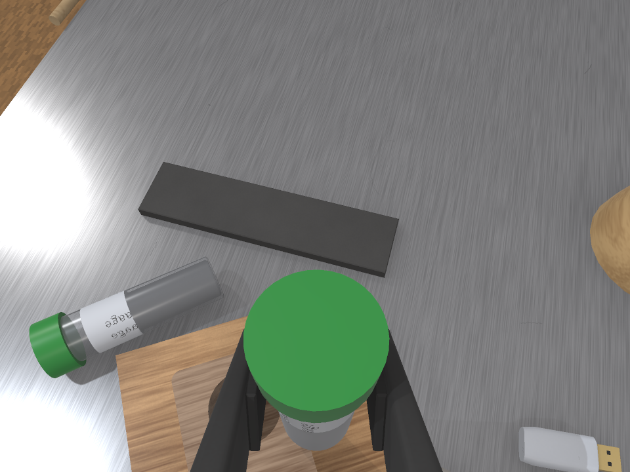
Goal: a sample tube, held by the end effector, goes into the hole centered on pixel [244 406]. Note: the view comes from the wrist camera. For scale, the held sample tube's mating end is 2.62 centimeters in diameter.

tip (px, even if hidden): (316, 414)
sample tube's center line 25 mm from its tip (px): (316, 401)
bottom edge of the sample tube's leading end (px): (316, 447)
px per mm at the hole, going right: 2.5
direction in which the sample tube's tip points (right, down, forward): [0.00, 0.47, 0.88]
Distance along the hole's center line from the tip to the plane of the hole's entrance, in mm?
Hard to tell when looking along the axis: roughly 0 to 11 mm. A side view would settle it.
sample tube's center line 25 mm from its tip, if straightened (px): (316, 401)
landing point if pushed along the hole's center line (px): (316, 416)
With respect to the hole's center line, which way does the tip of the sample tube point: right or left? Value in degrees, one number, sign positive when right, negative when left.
0.0
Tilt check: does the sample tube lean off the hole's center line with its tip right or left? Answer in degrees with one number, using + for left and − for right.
0.0
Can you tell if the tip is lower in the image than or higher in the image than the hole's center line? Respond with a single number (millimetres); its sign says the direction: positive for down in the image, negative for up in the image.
+4
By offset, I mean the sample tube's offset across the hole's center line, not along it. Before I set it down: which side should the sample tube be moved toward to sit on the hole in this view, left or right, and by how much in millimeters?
Left, 28 millimeters
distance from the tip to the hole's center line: 29 mm
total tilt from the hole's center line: 0.1°
